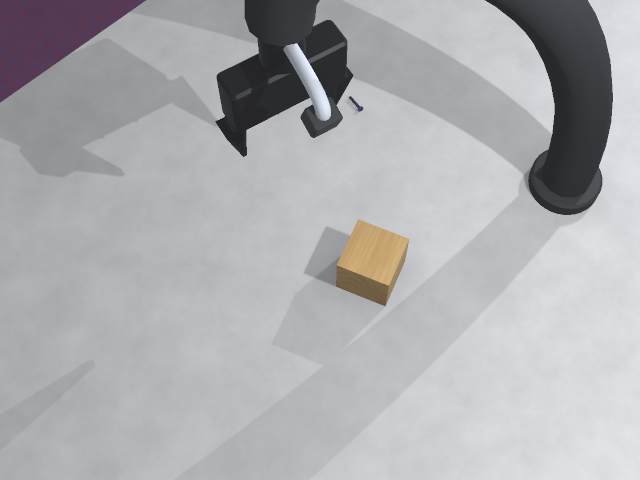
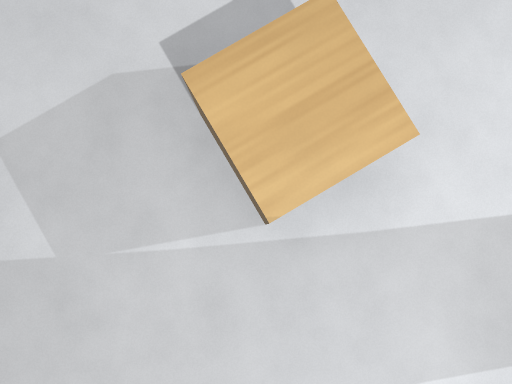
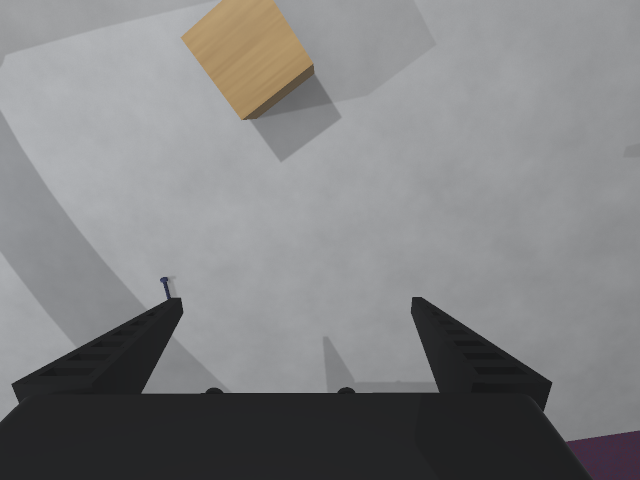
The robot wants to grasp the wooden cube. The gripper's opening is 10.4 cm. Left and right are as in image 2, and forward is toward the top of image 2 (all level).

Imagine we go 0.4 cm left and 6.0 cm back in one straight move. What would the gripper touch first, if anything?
Nothing
